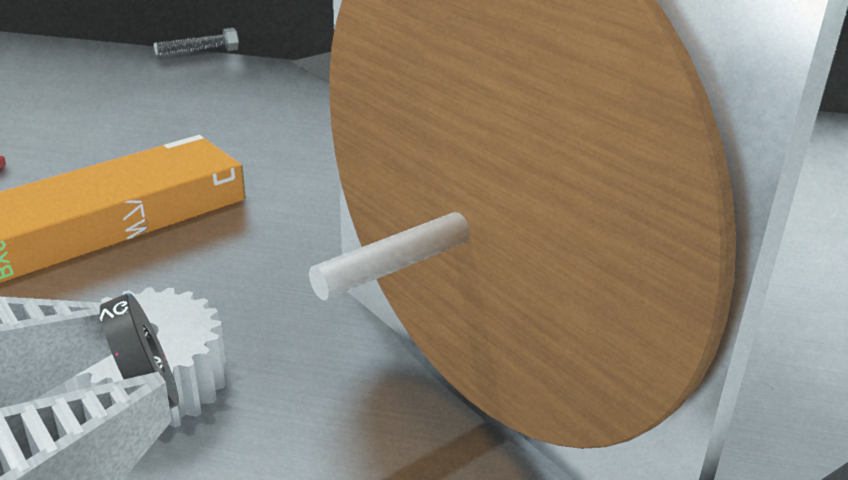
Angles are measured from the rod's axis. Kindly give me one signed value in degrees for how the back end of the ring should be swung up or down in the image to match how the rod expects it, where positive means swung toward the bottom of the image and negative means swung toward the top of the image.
-2.0°
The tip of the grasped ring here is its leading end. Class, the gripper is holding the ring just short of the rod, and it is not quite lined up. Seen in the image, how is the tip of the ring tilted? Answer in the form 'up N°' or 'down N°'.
up 2.0°
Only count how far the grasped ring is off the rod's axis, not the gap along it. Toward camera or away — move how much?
2.0 mm toward the camera.
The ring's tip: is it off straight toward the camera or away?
Toward, by 21.1°.
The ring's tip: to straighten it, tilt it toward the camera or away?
Away, by 21.1°.
